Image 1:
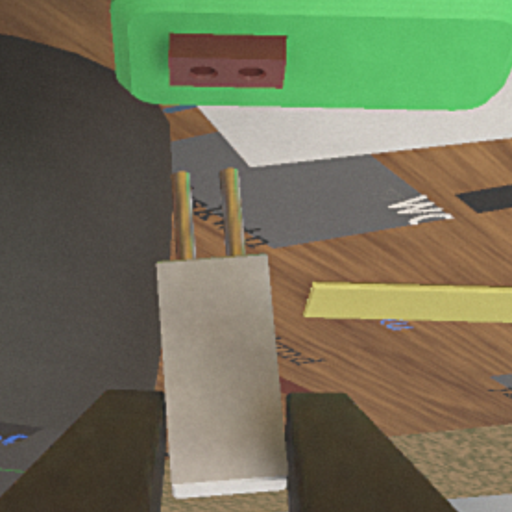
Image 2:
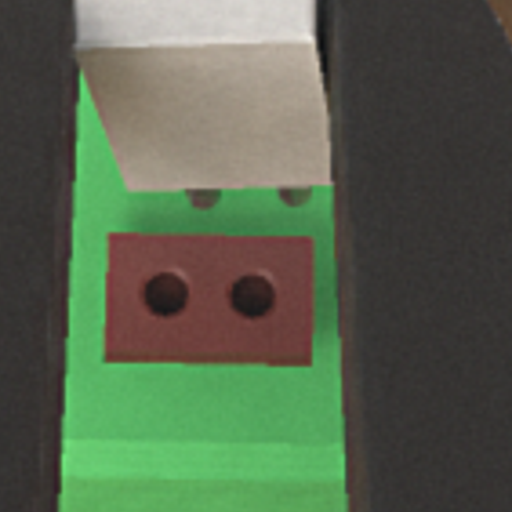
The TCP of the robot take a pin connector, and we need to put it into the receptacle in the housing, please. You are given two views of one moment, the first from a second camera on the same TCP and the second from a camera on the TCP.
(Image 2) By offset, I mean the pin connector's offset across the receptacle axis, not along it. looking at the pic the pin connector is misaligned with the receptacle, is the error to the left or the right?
to the right
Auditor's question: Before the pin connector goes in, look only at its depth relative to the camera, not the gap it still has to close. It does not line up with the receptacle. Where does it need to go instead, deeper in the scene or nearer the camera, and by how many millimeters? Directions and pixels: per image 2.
Nearer the camera, 3.1 mm
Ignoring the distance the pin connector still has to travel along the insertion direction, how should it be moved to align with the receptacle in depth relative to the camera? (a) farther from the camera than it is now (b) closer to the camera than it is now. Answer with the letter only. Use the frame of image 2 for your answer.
b
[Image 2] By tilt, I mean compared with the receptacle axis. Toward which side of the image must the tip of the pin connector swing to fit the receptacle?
Left
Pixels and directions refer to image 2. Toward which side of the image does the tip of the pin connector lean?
Right
